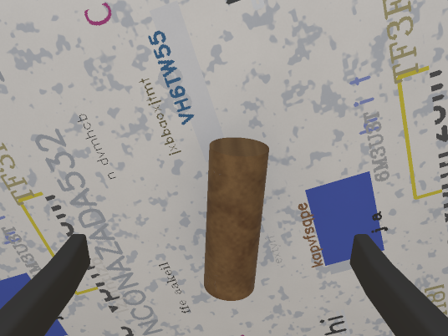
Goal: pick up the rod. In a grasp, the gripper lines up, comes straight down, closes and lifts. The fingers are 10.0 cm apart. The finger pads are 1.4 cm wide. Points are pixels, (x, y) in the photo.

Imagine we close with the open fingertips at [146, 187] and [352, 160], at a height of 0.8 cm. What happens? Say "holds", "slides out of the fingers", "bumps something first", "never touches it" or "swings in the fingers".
holds
